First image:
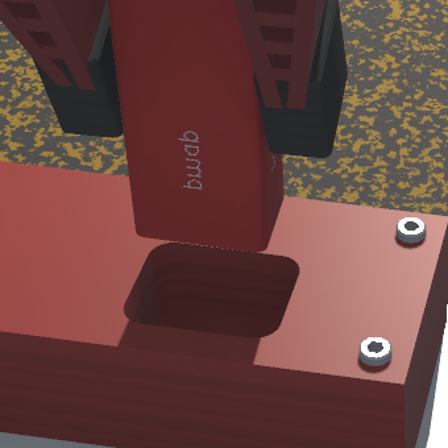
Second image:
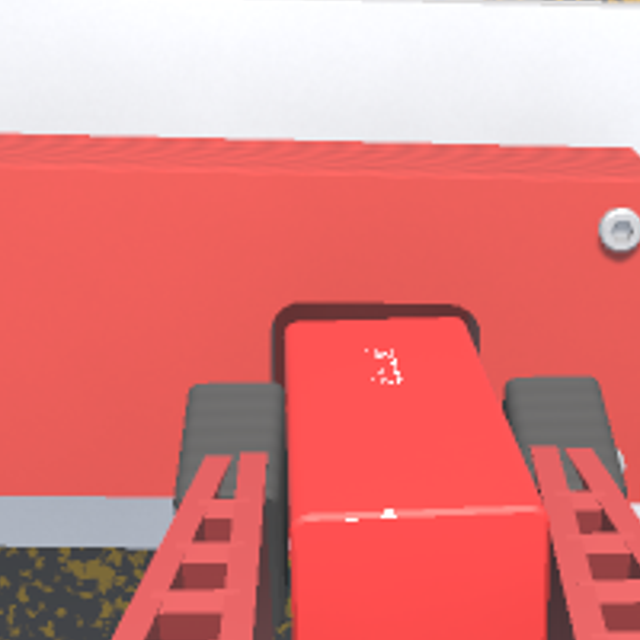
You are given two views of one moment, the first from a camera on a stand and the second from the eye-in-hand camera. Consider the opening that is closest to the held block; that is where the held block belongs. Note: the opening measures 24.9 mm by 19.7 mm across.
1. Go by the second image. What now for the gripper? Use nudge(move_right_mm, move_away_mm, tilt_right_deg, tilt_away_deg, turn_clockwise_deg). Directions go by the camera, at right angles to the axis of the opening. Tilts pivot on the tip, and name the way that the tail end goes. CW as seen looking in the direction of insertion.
nudge(-0.2, 4.0, -3, 0, 2)
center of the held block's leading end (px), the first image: (211, 215)
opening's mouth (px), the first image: (213, 288)
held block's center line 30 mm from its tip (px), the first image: (198, 49)
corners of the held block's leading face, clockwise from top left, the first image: (159, 177), (285, 194), (265, 255), (133, 237)
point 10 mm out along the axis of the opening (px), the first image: (206, 240)
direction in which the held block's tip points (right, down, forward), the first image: [-0.09, 0.69, 0.72]
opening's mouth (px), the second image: (374, 382)
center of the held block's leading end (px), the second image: (376, 382)
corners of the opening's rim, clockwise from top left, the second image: (270, 301), (481, 305), (474, 460), (269, 457)
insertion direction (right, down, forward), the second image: [-0.03, -0.27, 0.96]
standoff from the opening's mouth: 11.7 mm
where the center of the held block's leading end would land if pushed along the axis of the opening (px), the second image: (373, 350)
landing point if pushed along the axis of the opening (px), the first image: (218, 272)
